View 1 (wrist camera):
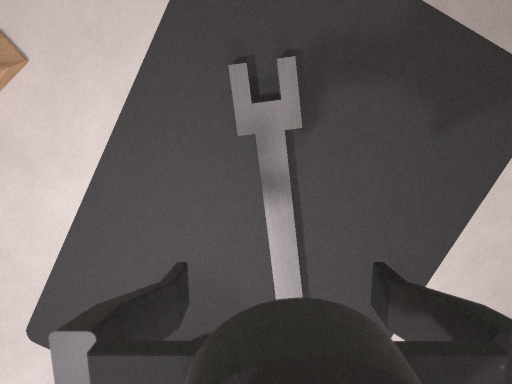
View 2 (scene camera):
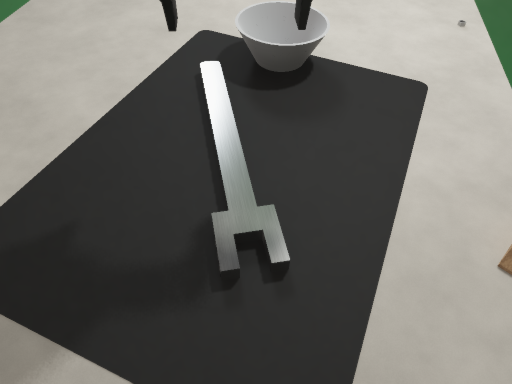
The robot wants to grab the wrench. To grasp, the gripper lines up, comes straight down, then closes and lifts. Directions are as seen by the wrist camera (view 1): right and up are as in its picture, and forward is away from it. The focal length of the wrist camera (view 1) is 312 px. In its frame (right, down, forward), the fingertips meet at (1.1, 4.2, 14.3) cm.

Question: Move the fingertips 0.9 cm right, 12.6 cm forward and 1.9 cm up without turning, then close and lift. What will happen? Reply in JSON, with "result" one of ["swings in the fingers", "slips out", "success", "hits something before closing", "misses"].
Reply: {"result": "success"}
